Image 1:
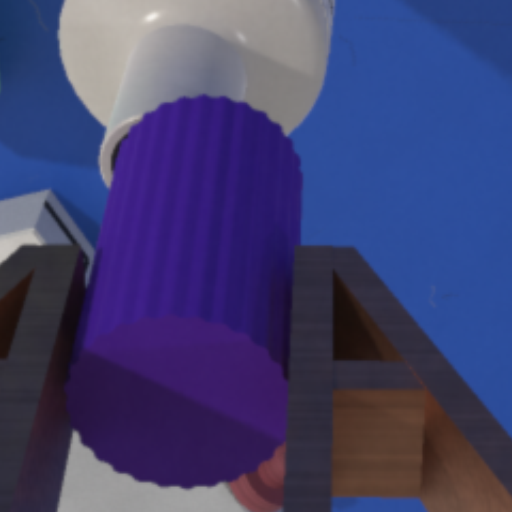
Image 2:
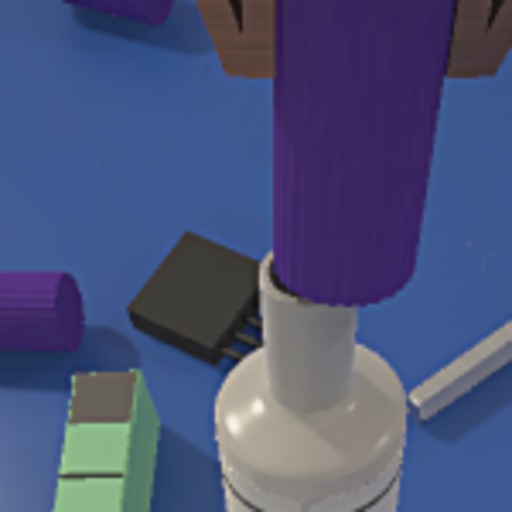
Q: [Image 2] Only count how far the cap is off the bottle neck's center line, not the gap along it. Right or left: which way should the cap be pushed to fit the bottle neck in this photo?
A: It should be pushed to the left.
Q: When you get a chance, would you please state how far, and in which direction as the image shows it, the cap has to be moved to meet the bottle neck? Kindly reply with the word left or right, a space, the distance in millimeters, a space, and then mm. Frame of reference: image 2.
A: left 4.3 mm
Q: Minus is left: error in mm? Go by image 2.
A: 4.3 mm
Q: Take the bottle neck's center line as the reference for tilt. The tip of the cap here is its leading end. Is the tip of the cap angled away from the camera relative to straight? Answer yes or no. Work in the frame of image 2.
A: no
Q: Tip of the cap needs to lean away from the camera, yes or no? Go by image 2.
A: Yes
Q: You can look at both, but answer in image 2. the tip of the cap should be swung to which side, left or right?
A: right
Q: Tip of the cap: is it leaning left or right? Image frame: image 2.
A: Left.
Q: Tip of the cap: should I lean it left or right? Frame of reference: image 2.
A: Right.
